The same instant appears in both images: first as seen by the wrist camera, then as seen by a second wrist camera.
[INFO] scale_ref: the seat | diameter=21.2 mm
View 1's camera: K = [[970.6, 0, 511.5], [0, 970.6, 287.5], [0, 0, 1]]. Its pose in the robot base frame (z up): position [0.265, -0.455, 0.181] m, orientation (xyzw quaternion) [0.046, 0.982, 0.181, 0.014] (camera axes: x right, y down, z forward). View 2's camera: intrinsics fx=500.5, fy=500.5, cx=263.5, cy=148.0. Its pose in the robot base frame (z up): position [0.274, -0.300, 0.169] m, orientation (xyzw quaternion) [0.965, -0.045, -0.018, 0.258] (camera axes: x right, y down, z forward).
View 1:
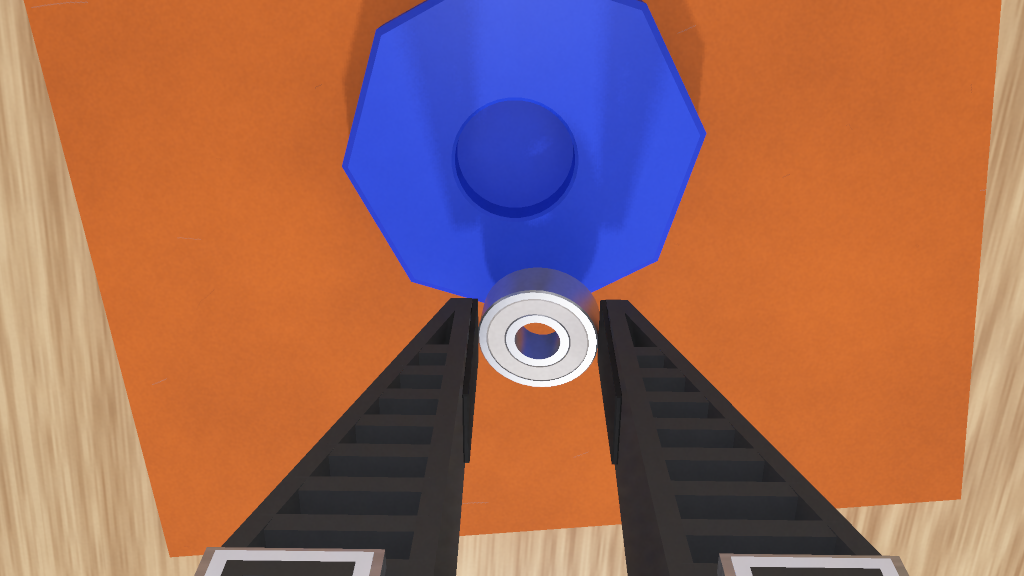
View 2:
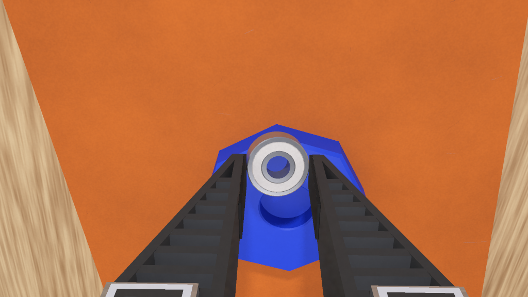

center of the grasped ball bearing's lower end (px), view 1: (541, 316)
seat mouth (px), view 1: (514, 161)
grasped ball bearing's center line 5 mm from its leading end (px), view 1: (538, 333)
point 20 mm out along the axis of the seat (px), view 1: (513, 191)
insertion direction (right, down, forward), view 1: [0.01, -0.36, 0.93]
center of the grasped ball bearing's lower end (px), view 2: (275, 160)
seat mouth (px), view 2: (287, 207)
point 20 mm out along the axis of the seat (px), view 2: (289, 242)
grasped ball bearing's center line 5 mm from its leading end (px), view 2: (277, 165)
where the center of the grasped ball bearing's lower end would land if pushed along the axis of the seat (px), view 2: (275, 148)
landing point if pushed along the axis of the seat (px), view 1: (540, 299)

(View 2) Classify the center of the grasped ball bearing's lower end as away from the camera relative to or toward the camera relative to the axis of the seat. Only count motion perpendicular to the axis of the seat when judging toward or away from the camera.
toward

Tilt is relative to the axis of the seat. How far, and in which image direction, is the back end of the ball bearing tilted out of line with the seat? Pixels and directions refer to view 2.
7° to the right

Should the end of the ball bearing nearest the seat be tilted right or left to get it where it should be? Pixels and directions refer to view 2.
right

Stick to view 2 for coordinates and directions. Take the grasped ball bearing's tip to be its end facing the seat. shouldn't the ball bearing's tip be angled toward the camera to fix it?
yes

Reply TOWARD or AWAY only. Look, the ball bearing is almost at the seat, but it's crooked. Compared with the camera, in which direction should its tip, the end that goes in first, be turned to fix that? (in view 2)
TOWARD

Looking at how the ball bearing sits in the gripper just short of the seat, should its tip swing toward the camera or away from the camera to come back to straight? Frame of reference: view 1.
Its tip should swing 13° away from the camera.
